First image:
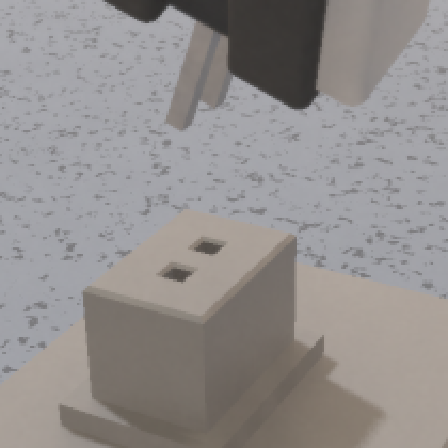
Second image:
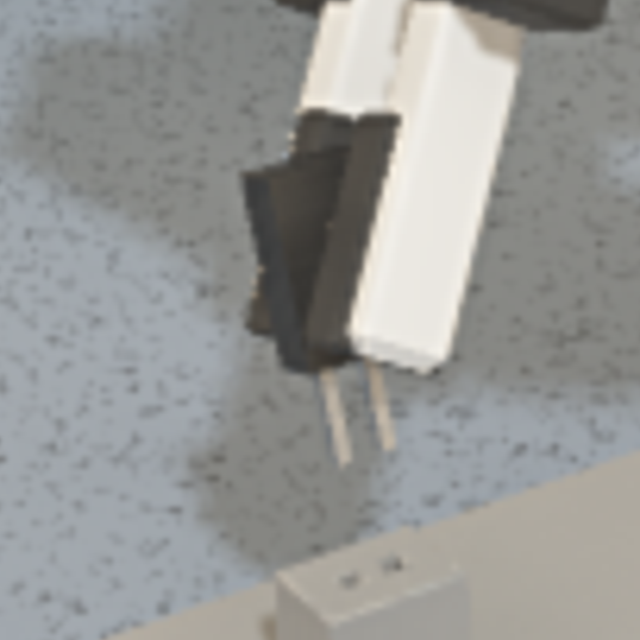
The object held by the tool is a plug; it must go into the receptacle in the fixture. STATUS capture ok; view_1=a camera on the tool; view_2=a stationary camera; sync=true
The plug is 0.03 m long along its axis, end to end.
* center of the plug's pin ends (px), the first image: [195, 111]
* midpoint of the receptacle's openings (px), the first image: [192, 258]
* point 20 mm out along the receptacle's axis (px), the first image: [184, 21]
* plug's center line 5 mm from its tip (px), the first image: [213, 56]
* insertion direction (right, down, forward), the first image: [0.02, 0.84, 0.54]
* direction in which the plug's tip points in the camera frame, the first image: [-0.28, 0.71, 0.65]
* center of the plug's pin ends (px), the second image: [364, 455]
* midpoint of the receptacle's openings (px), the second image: [371, 571]
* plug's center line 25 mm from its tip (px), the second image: [312, 209]
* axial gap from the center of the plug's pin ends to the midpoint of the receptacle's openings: 13.0 mm
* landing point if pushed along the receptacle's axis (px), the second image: [367, 568]
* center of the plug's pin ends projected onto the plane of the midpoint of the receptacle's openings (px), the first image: [199, 260]

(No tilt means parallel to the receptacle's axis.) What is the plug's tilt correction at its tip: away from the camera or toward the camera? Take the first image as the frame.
The tip needs 10° toward the camera.

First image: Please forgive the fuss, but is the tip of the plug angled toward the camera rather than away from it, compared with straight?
No

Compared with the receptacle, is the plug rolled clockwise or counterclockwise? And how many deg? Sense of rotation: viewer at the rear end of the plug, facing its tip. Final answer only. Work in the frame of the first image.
0°
